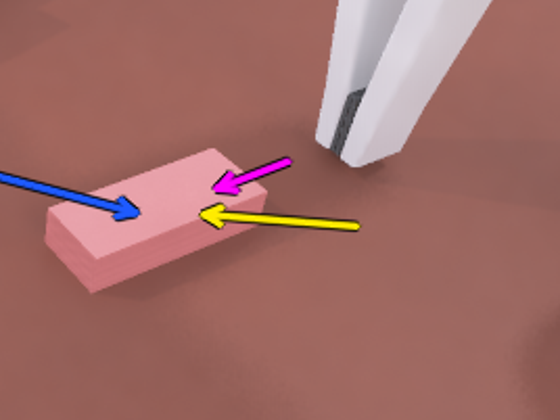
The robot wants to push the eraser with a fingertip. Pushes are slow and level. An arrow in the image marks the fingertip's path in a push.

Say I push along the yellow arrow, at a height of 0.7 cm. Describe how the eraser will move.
It slides, and turns counterclockwise by about 20° (seen from above).
